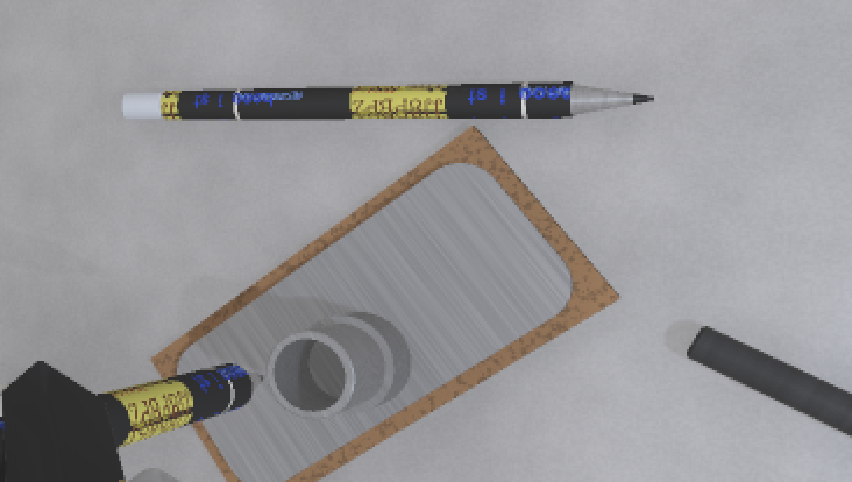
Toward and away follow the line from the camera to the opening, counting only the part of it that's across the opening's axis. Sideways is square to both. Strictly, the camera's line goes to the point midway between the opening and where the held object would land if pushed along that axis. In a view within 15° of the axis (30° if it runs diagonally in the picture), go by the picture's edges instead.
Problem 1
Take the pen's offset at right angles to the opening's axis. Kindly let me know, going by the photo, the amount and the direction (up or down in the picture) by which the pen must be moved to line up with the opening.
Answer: Down, 2 mm

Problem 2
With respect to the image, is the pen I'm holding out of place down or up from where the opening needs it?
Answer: up

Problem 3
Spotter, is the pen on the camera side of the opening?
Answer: Yes

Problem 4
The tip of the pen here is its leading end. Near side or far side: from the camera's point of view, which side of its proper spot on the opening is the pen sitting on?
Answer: Near side

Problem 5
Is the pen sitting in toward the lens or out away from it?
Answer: in
